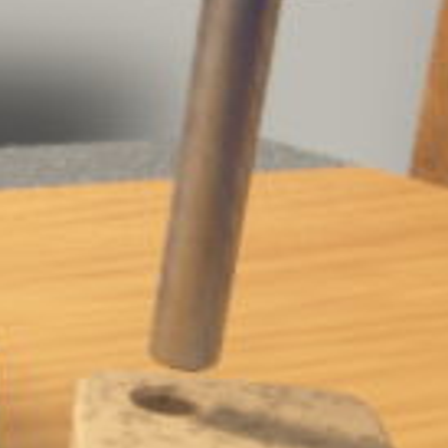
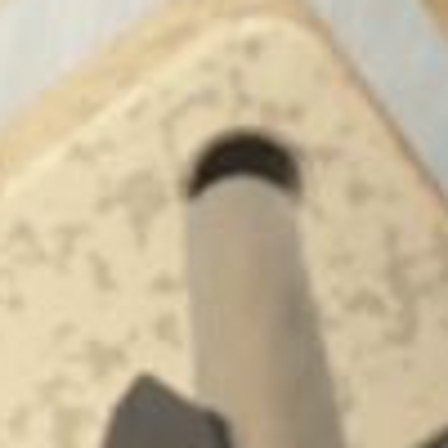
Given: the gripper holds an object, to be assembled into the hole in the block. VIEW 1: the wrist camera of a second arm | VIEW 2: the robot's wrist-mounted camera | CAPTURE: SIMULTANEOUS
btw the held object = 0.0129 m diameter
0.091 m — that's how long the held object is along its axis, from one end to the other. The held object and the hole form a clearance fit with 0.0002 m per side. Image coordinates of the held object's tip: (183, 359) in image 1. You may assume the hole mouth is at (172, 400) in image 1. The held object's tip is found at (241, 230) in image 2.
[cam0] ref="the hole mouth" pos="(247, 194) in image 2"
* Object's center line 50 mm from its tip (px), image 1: (228, 78)
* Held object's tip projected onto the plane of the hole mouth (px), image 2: (236, 209)
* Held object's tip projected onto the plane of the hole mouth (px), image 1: (176, 404)
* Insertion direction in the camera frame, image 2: [0.02, -0.38, 0.92]
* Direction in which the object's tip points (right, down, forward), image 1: [-0.08, 0.92, 0.39]
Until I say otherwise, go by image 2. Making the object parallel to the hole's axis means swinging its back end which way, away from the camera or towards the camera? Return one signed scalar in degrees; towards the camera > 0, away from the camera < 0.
2
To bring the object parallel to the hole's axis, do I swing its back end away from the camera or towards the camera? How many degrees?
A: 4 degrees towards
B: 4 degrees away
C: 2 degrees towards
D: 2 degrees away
C
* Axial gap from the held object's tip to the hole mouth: 0.9 cm
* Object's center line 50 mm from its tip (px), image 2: (266, 408)
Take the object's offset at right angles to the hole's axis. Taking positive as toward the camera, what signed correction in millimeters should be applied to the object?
+1 mm
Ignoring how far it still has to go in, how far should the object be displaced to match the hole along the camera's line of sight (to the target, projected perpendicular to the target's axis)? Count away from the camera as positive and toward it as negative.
-1 mm
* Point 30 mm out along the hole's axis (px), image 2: (265, 275)
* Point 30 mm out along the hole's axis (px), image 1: (194, 240)
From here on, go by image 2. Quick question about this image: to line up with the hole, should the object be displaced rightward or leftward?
It should be displaced rightward.
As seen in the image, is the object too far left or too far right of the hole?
Too far left
